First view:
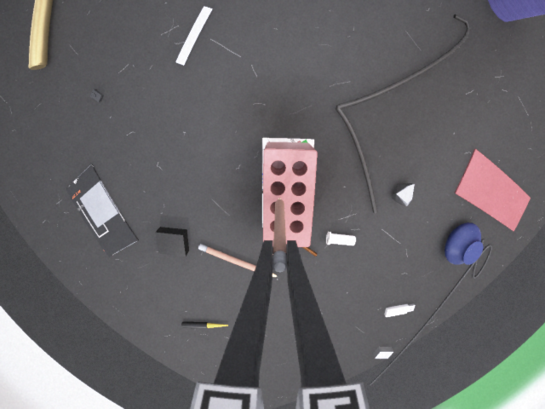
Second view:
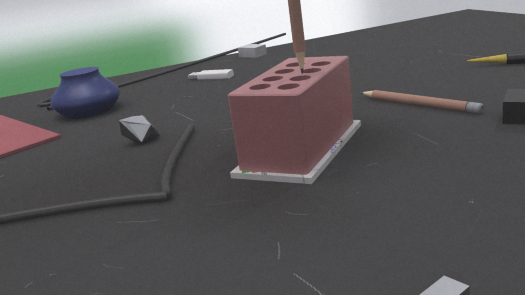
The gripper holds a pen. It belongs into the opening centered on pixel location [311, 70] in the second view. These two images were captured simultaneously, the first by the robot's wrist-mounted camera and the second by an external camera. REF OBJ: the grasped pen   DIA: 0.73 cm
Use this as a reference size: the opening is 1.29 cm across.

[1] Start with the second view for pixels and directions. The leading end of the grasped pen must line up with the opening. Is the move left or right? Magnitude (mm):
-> right, 5.4 mm
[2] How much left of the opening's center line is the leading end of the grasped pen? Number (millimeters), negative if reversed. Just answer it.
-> 5.4
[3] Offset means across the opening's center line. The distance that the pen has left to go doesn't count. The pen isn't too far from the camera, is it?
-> No, it isn't.
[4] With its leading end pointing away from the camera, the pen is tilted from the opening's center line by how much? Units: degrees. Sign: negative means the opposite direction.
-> 1
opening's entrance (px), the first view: (277,208)
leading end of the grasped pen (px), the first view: (279,198)
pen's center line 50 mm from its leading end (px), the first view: (279,221)
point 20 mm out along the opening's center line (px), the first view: (277,217)
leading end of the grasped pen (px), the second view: (302,73)
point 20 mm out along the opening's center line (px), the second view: (307,38)
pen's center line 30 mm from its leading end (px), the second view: (296,23)
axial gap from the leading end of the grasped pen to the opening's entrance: 0.5 mm
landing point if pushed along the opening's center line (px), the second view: (302,74)
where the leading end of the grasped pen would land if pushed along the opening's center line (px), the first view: (279,197)
